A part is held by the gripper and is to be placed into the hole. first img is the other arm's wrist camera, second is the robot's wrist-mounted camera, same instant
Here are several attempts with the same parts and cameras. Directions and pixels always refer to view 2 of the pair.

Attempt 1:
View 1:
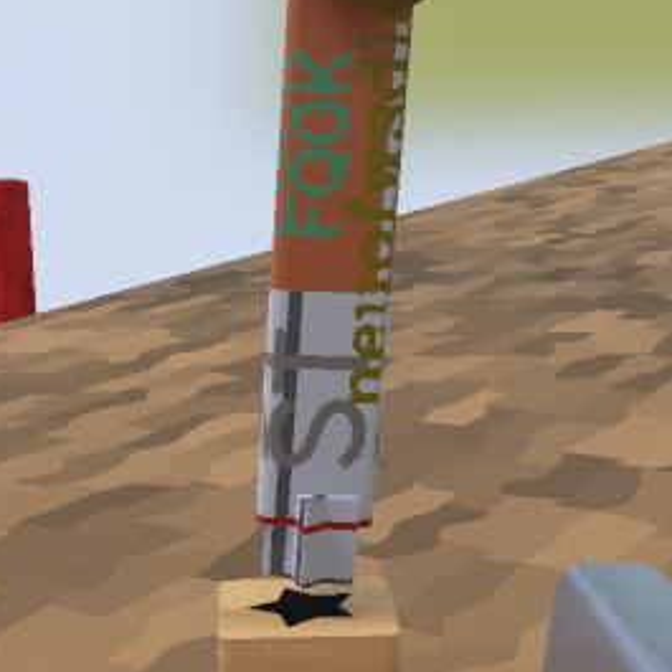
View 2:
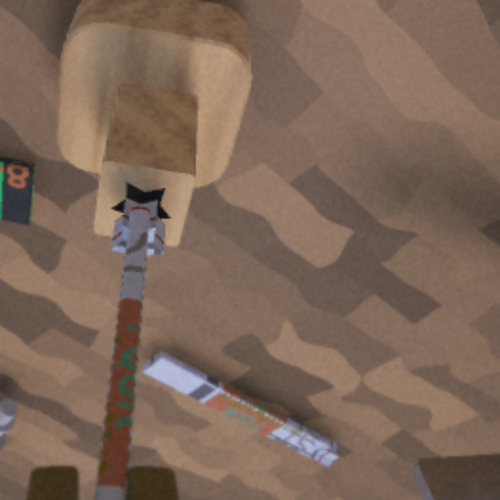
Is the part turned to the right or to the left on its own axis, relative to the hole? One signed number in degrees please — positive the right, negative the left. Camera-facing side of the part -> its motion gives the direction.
-5.5
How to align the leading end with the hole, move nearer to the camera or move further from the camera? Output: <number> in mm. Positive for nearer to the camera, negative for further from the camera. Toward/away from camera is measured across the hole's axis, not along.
-0.5
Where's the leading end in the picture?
(140, 215)
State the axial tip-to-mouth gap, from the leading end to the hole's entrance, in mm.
3.1

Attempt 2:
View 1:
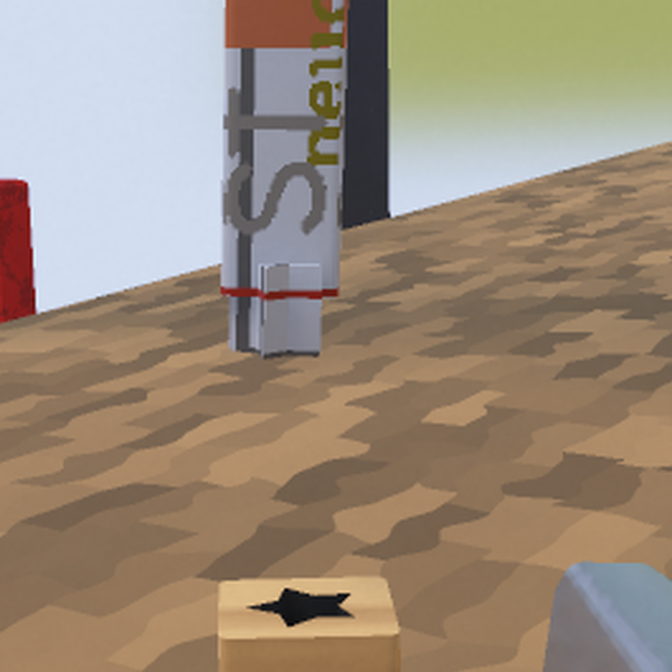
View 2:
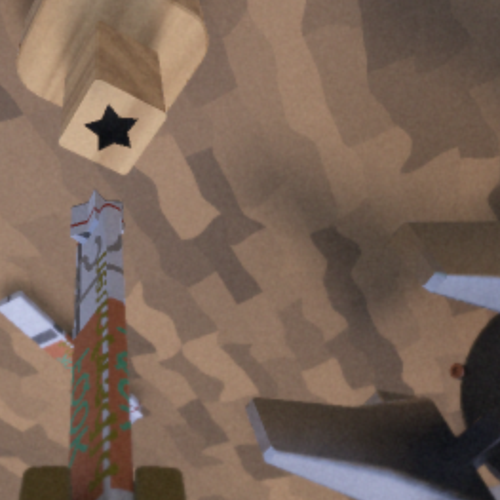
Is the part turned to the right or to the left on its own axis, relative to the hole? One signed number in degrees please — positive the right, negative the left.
0.3
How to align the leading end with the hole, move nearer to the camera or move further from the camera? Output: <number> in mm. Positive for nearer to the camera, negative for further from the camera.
0.8
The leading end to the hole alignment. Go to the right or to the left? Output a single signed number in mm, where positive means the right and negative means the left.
2.4
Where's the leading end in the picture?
(98, 210)
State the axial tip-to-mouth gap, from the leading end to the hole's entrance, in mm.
23.8

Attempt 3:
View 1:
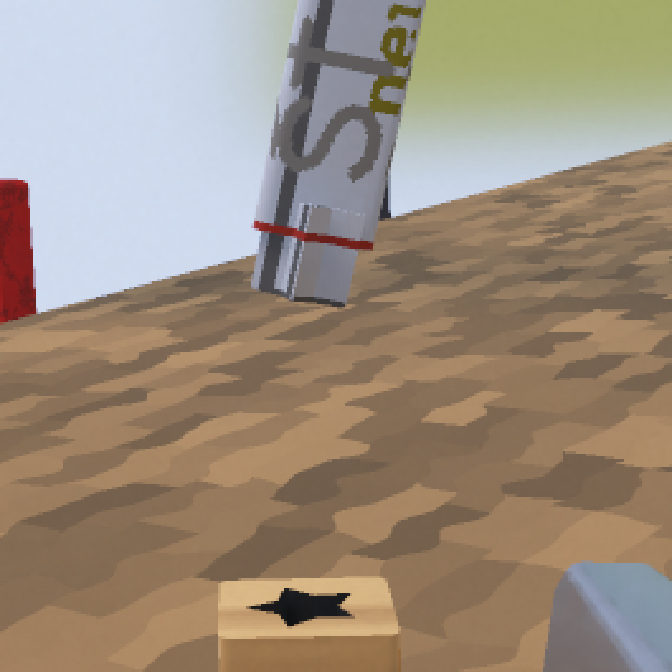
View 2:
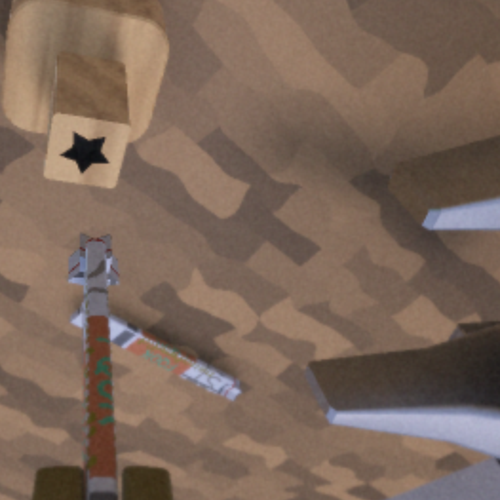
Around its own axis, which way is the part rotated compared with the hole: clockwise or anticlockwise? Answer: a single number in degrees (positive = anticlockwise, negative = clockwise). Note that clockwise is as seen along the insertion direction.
6.5
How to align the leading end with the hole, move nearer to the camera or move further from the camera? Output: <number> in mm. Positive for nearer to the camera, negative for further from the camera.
0.2
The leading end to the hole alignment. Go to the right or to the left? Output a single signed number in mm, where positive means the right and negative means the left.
-1.4
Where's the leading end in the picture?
(93, 250)
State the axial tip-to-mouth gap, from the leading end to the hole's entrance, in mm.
29.3

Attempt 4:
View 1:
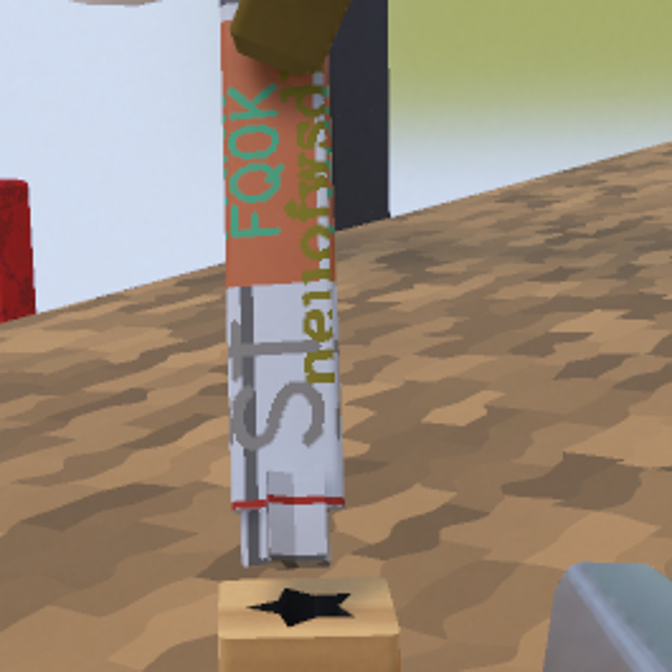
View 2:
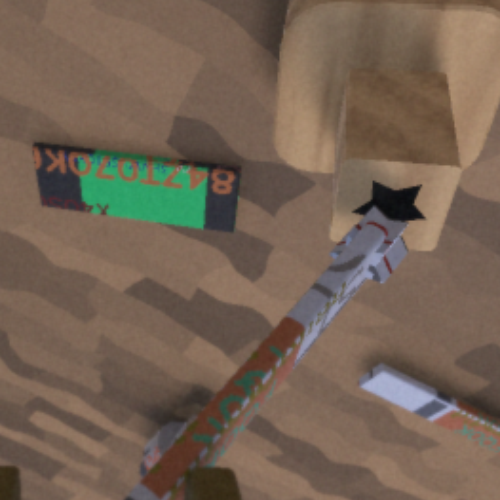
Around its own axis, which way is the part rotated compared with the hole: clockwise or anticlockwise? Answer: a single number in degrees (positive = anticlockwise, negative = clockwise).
-6.3
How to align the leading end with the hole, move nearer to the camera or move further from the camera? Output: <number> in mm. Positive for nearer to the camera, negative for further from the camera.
1.2
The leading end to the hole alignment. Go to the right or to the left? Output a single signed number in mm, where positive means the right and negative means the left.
0.9
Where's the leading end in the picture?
(384, 230)
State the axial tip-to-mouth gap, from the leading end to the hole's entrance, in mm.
3.9

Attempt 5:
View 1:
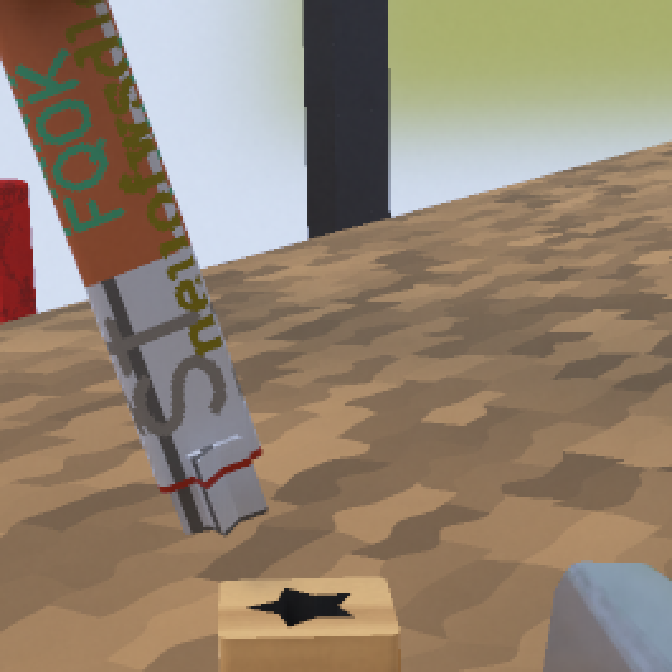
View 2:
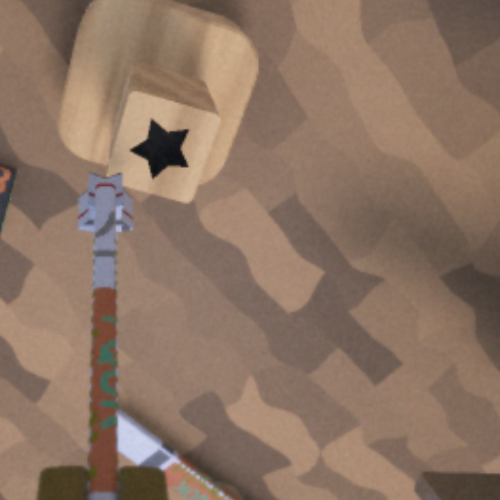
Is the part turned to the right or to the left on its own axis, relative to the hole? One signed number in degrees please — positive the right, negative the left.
-14.2
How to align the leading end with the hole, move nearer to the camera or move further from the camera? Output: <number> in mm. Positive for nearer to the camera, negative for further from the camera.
4.8
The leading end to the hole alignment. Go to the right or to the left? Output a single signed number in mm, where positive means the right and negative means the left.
9.2
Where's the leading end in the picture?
(105, 189)
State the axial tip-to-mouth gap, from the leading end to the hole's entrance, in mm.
6.4
